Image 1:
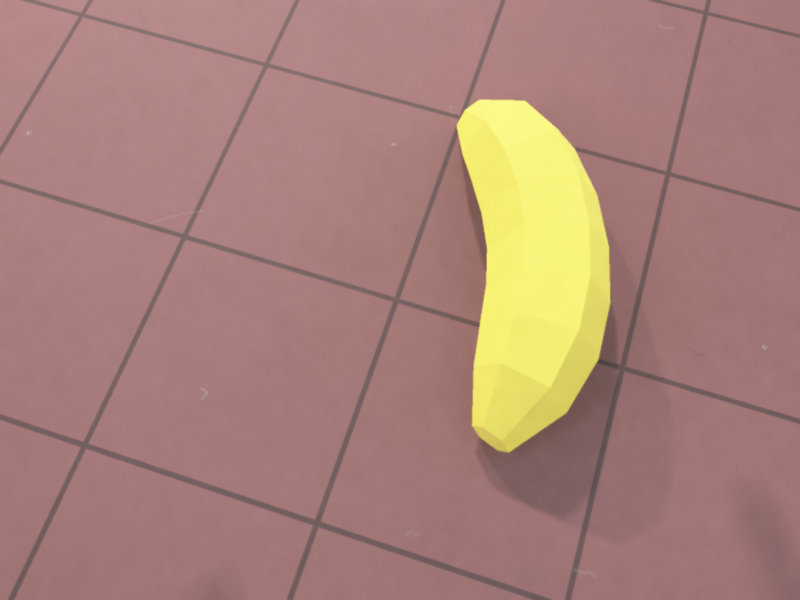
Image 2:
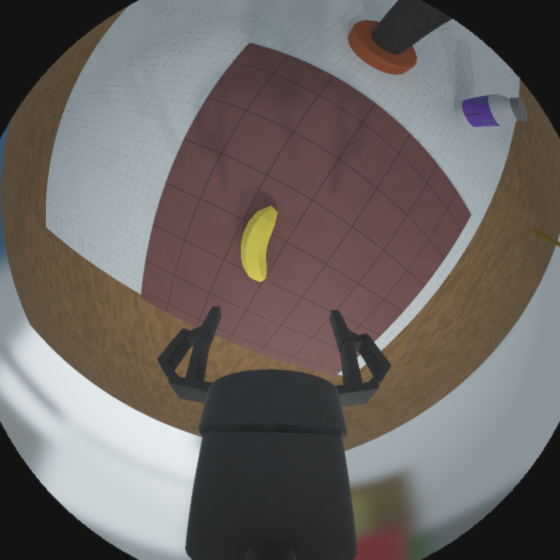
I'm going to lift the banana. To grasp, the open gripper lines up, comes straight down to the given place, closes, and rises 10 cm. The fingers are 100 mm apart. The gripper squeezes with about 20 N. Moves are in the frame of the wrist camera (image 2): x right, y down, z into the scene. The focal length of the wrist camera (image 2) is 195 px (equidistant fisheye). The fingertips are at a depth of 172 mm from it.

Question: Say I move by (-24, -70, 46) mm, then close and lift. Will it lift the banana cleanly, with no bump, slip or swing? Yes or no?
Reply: Yes

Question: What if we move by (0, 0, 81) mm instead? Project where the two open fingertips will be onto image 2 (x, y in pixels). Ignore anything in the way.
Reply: (238, 301) and (314, 304)

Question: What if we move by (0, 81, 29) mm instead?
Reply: (232, 376) and (320, 378)

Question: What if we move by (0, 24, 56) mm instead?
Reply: (235, 323) and (317, 326)

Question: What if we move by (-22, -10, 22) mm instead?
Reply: (206, 298) and (303, 301)
